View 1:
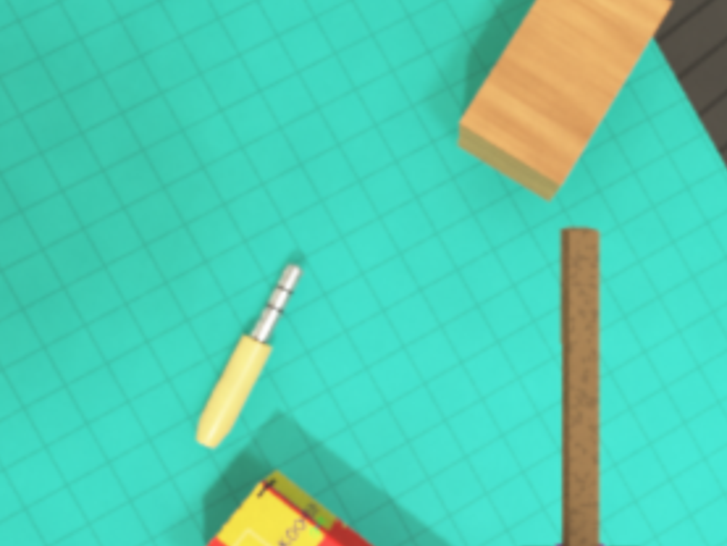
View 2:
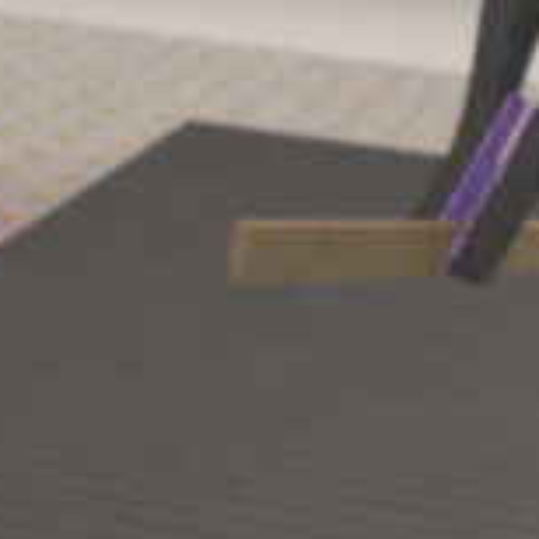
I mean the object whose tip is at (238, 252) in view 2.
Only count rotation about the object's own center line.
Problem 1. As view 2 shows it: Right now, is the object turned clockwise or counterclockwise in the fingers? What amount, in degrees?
Counterclockwise, 8.1°
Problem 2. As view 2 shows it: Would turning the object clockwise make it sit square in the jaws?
Yes
